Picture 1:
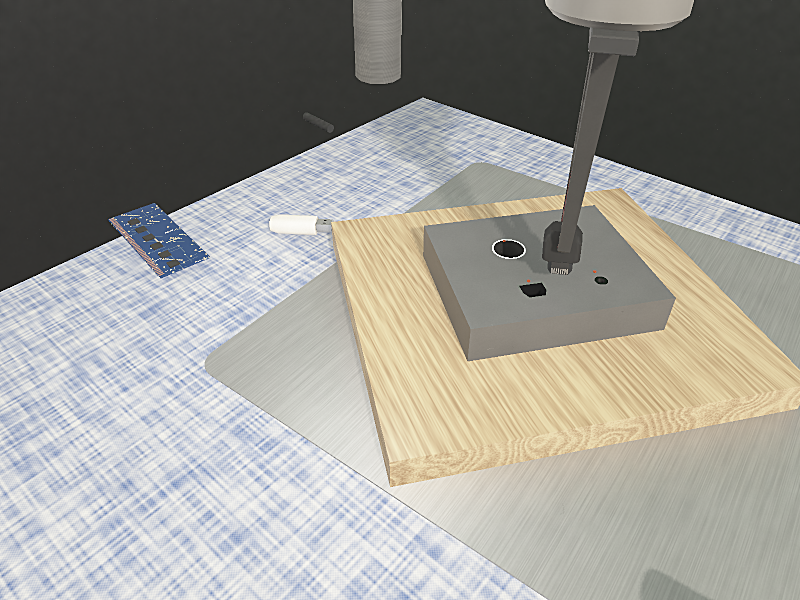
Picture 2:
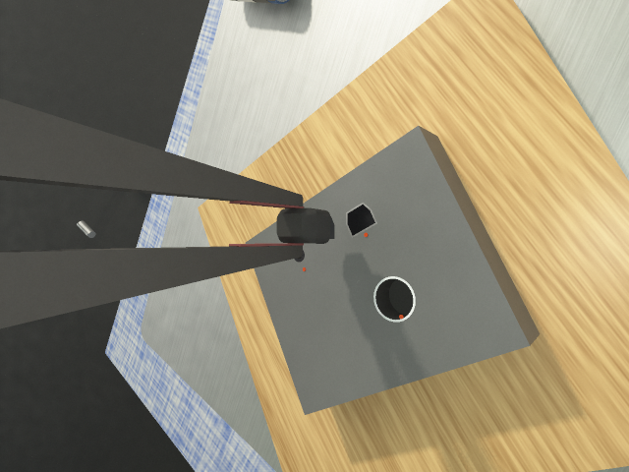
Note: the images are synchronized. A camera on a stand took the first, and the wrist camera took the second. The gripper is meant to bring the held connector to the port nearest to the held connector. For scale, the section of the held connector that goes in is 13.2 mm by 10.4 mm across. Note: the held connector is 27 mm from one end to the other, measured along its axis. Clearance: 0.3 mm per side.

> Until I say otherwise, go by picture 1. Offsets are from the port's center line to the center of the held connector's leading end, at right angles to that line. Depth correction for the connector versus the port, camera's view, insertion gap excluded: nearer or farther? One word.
nearer
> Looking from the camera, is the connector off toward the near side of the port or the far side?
Far side
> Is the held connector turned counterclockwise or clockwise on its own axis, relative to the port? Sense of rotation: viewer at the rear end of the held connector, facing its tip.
clockwise
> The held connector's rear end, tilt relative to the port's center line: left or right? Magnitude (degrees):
4° left
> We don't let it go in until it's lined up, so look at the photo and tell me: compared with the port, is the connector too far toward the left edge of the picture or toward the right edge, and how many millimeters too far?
Toward the right edge, 11.4 mm
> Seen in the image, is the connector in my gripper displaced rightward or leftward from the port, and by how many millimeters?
Rightward, 11.4 mm
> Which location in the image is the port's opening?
(534, 290)
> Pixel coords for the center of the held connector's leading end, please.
(559, 268)
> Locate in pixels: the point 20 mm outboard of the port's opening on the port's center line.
(539, 261)
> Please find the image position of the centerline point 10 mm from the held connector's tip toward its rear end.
(561, 253)
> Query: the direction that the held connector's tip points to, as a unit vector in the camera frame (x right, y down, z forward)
[0.08, 0.76, 0.64]
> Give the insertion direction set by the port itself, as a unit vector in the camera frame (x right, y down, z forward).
[0.00, 0.77, 0.64]
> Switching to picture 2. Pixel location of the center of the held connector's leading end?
(322, 227)
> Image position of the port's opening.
(359, 219)
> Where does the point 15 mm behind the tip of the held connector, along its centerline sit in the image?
(305, 226)
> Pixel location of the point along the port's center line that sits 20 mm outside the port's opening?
(336, 217)
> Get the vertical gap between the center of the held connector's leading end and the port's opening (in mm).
14.1
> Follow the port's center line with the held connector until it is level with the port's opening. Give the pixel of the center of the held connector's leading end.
(338, 228)
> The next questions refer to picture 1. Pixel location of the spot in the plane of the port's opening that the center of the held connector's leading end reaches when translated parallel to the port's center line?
(555, 288)
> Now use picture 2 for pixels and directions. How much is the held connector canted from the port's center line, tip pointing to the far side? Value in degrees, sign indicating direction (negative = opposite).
4
